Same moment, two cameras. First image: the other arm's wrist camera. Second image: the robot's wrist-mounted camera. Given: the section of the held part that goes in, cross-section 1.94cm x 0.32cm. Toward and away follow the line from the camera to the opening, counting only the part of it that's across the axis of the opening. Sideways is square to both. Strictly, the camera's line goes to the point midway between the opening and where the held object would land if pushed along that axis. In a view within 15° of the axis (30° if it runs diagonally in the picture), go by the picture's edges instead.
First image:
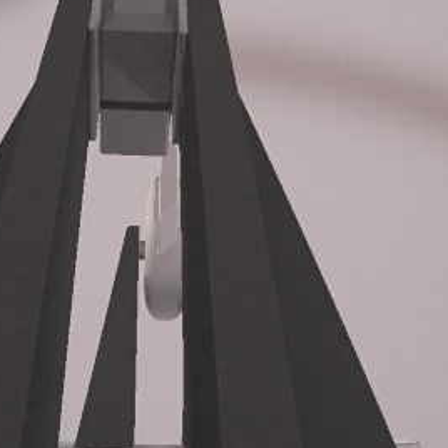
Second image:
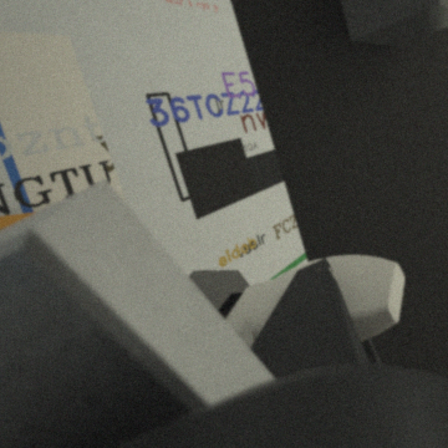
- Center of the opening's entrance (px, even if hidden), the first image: (135, 101)
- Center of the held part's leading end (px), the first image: (168, 172)
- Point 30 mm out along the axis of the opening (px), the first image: (130, 227)
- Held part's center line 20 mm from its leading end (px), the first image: (166, 237)
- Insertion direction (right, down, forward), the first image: [0.03, -0.77, -0.64]
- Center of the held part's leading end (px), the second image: (237, 310)
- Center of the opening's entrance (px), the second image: (217, 318)
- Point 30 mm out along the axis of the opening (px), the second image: (298, 327)
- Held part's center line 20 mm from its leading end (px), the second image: (301, 302)
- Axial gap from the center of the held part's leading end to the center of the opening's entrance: 14.3 mm
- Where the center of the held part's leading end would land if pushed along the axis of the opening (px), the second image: (202, 307)
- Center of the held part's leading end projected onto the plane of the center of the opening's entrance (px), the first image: (174, 107)

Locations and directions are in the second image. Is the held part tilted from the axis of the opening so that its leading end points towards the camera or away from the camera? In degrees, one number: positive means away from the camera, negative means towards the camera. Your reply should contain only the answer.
-2.0

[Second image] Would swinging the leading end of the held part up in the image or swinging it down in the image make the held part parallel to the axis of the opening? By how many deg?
7.6 deg up

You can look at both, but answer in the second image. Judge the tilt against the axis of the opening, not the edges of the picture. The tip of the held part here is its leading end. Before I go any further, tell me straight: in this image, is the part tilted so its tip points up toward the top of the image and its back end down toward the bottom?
No

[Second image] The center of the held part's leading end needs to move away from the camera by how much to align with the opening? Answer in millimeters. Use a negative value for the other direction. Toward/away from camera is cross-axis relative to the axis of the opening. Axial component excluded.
5.8

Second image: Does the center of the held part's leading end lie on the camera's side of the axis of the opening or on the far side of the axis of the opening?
Camera's side

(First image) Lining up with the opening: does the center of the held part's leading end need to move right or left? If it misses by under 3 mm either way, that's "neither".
Left

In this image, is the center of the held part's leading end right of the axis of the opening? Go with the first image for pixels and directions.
Yes
